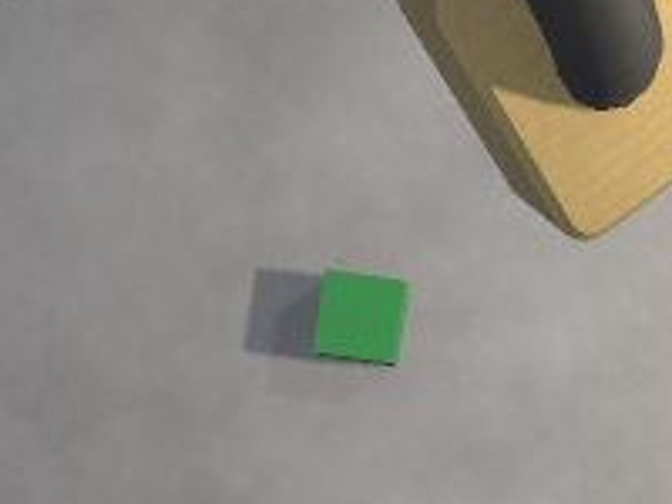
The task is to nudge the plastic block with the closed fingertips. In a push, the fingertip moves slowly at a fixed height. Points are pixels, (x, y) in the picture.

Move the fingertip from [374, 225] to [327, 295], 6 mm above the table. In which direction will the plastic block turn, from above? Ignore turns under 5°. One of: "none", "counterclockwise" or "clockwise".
counterclockwise
